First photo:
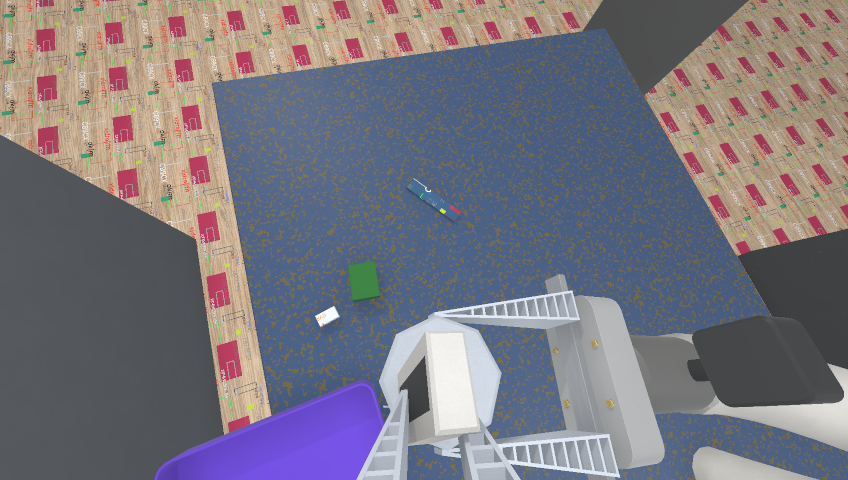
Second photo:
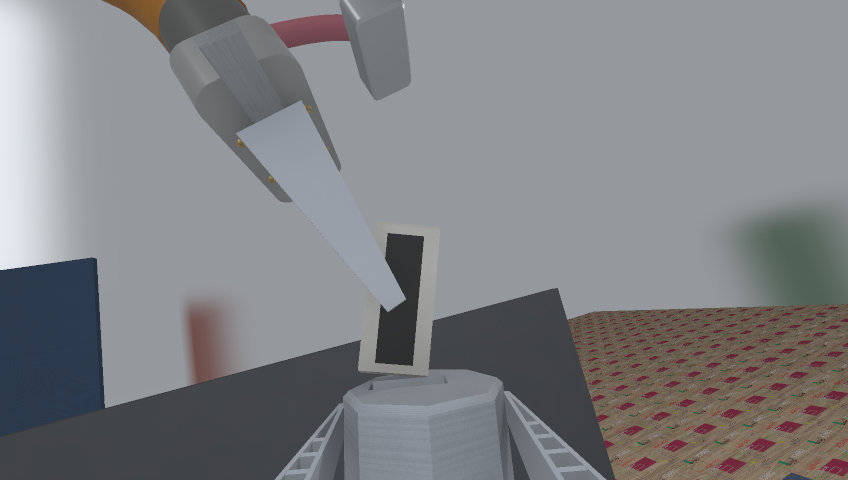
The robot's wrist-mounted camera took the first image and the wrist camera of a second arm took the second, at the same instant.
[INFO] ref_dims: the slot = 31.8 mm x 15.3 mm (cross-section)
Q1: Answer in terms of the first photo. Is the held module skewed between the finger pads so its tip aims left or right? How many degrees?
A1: left, 14 degrees
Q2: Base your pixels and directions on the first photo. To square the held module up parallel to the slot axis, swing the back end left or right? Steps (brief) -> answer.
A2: Tip at (412, 407)
50 mm back along its center line: (438, 387)
If it were straight, that would be at (422, 413)
The difference has a component of 17.1 px right
At about 2.84 px/mm, that's 17.1 / 2.84 = 6.0 mm
Its back end leans asin(6.0 / 50) = 7° that way, so its tip points left
Answer: left
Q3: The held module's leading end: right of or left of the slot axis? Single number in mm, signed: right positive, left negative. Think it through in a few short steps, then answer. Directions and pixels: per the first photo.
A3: Tip at (412, 407), slot at (433, 391)
Gap along the axis ≈ 3.1 mm
Pushed straight in, it lands at (412, 407)
Its miss has a component of 21.3 px left
Scale that way ≈ 2.0 px/mm
Offset = 21.3 / 2.0 = 10.6 mm
Answer: -10.6
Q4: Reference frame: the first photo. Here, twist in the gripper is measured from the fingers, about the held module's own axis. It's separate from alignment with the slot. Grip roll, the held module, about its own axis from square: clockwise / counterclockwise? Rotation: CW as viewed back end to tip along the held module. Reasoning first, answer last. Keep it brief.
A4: Across its tip, its midline runs from (410, 377) to (415, 441)
Square in the fingers, that would run from (411, 376) to (414, 442)
So it's rolled about 2° counterclockwise
Answer: counterclockwise
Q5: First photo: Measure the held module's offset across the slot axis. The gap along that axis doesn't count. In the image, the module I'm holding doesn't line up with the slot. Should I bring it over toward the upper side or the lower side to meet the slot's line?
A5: upper
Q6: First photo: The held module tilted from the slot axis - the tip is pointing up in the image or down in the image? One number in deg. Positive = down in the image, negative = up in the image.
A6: 9
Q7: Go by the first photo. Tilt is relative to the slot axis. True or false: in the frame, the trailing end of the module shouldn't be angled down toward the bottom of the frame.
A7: False
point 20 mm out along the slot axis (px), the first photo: (439, 390)
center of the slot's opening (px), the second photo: (408, 382)
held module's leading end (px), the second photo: (393, 370)
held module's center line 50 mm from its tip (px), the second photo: (403, 261)
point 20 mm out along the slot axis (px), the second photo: (405, 333)
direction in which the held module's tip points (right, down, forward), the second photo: [-0.09, 0.99, -0.08]
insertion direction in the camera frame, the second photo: [0.07, 0.98, -0.21]
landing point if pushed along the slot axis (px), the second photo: (394, 378)
